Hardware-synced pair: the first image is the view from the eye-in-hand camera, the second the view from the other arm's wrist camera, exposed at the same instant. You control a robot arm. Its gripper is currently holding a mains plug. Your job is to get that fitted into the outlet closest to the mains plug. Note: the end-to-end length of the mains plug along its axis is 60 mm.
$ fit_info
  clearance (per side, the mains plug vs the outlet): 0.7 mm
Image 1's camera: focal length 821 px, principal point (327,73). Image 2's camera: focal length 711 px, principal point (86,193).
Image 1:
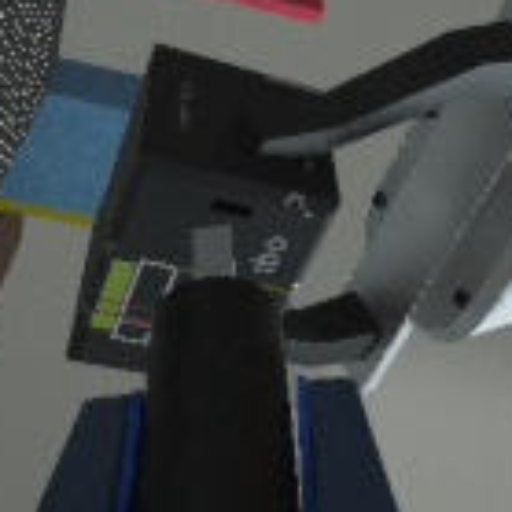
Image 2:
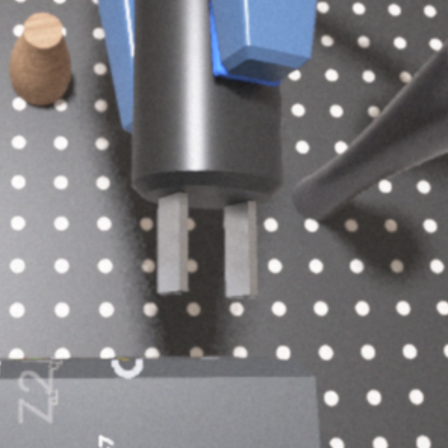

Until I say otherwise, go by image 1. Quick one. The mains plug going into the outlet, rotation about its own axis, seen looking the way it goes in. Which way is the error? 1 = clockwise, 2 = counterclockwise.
2
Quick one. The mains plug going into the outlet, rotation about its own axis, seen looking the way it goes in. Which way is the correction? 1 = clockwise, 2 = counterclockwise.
1
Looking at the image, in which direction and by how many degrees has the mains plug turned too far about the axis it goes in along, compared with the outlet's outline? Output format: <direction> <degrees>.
counterclockwise 24
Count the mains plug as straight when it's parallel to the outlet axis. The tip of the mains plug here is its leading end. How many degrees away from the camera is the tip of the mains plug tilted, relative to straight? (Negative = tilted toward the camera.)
2°
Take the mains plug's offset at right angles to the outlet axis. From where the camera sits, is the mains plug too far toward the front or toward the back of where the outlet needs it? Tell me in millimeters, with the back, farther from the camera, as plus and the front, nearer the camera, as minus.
-3 mm
